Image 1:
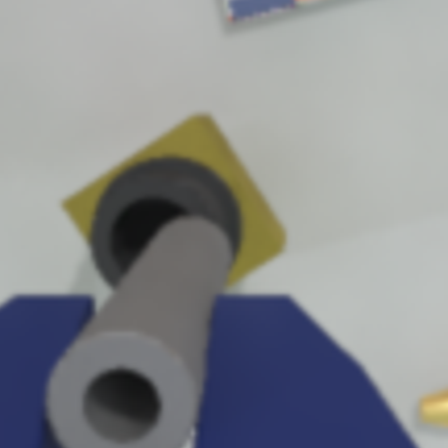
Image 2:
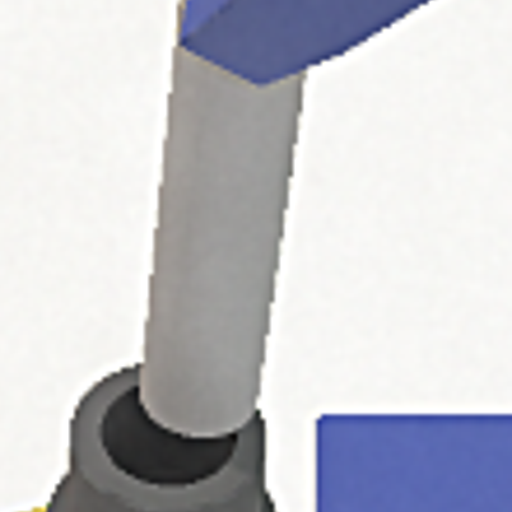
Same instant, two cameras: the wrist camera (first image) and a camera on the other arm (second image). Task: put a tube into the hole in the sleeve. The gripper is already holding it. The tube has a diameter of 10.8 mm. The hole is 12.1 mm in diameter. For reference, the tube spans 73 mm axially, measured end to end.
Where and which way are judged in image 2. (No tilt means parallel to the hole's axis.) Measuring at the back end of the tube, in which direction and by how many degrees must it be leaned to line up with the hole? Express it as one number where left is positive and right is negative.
+2°

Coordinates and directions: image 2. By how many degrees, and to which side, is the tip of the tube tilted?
2° to the left

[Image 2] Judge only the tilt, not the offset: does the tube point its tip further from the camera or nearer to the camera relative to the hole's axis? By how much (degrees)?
nearer, 1°

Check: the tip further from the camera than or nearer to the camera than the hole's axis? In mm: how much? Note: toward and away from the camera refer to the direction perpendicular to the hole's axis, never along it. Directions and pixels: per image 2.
further, 4.8 mm

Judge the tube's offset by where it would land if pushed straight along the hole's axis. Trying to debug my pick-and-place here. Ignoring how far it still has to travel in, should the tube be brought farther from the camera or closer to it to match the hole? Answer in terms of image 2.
Closer

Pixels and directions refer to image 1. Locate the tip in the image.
[191, 257]

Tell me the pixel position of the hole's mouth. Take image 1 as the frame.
[154, 242]

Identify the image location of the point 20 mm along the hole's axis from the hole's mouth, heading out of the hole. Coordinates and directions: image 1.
[132, 259]

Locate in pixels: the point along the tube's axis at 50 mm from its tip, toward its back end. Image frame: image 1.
[154, 336]

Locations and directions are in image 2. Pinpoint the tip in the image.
[199, 391]

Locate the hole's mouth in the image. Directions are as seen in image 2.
[169, 432]

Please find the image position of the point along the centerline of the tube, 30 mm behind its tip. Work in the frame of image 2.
[229, 148]

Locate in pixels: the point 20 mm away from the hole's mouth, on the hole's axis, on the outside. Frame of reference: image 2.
[179, 279]

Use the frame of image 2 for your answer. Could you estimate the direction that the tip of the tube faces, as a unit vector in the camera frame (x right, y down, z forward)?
[-0.11, 0.61, 0.78]

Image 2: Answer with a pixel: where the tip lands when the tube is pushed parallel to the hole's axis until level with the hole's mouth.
[198, 394]

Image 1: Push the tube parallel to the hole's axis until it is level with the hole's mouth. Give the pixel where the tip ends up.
[191, 256]

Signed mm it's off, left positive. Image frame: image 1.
-4.9 mm

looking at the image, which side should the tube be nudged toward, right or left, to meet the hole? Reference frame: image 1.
left

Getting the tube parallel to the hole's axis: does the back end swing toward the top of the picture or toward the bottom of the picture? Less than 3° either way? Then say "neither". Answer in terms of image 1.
neither

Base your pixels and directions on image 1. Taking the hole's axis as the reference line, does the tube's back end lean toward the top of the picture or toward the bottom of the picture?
down
